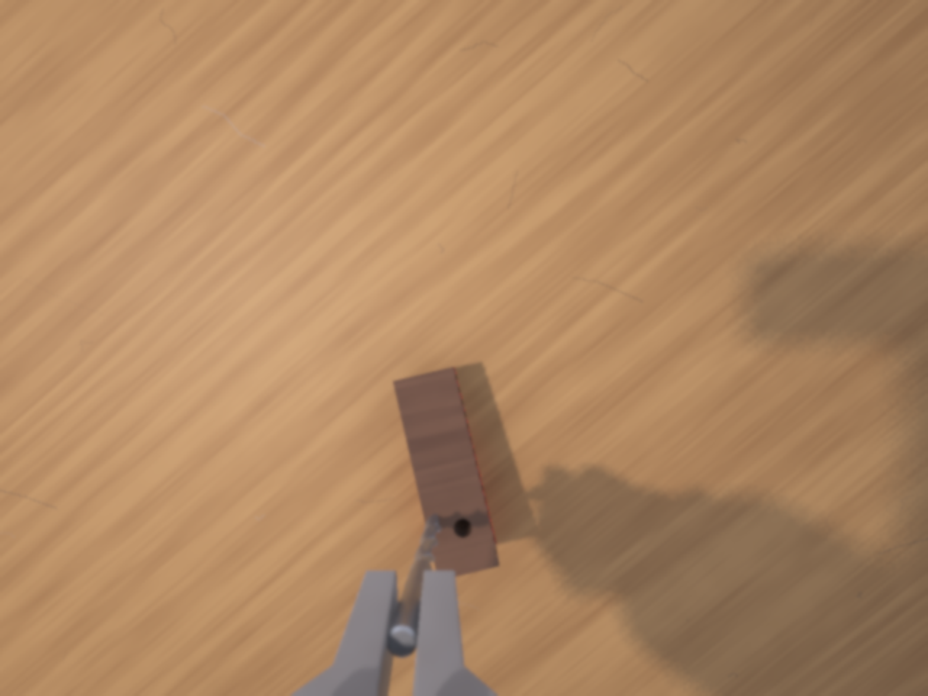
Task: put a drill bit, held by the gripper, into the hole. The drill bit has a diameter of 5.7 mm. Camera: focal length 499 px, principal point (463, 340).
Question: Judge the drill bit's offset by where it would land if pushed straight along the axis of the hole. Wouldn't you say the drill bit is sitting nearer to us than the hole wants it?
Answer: Yes
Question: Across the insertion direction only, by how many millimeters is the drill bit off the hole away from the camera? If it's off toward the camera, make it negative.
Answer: -1.2 mm
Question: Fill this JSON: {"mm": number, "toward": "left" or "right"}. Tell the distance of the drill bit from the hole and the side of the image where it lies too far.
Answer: {"mm": 9.8, "toward": "left"}
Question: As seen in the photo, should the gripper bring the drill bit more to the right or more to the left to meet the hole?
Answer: It should bring it more to the right.
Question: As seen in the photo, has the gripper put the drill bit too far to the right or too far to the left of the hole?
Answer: It has put it too far to the left.
